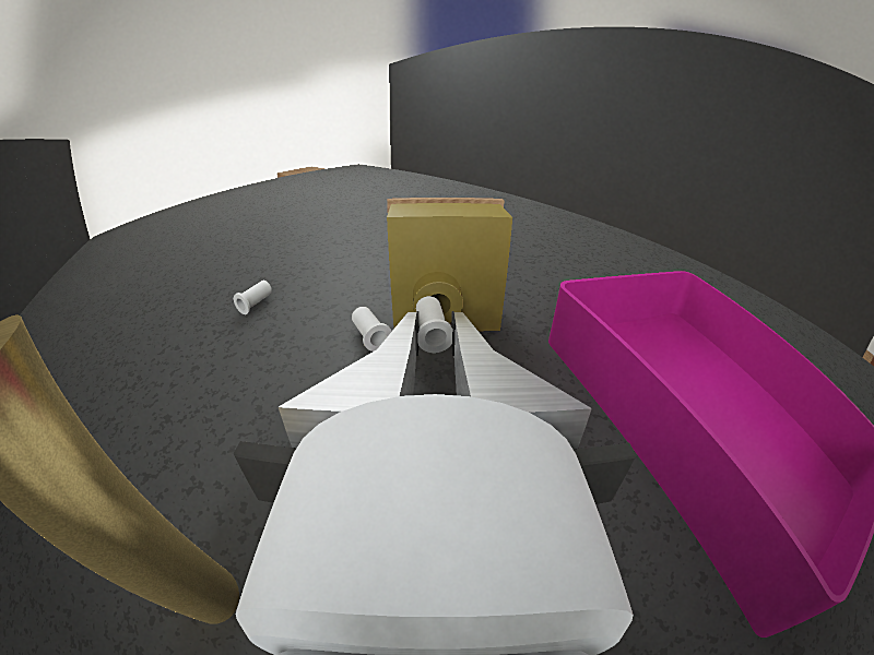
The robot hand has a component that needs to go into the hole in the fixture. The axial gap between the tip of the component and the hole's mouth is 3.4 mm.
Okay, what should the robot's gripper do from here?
Tilt the component's back end 5° to the left, pivoting on its tip. Move the component 5.4 mm to the right and 1.0 mm away from the viewer. Then slide it straight in.
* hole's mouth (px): (438, 304)
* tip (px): (428, 307)
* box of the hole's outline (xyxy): [425, 293, 450, 315]
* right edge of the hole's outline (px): (450, 303)
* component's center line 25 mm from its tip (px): (434, 333)
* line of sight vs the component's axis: 31°
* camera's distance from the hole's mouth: 18.4 cm
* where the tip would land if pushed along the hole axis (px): (428, 304)
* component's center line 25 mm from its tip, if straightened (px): (429, 334)
